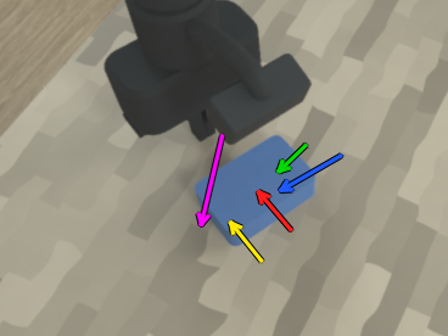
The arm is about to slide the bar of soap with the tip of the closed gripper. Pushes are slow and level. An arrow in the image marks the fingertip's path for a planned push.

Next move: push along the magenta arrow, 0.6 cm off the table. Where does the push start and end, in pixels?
From (222, 136) to (201, 224)

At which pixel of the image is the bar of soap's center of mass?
(256, 189)

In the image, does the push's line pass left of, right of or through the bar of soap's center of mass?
Left of it

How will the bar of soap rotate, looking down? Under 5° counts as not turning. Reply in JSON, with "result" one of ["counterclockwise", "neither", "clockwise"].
{"result": "counterclockwise"}
